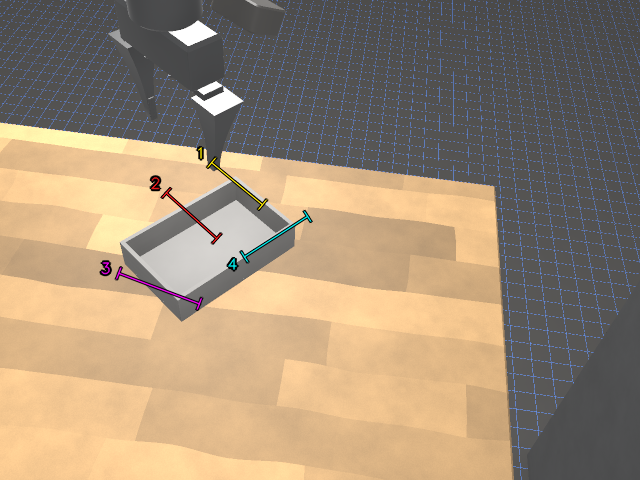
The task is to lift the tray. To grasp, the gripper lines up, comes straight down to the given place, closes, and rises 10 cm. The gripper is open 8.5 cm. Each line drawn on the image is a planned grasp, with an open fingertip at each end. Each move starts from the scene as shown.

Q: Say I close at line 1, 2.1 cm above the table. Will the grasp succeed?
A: No.

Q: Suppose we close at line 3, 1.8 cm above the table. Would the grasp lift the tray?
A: No.
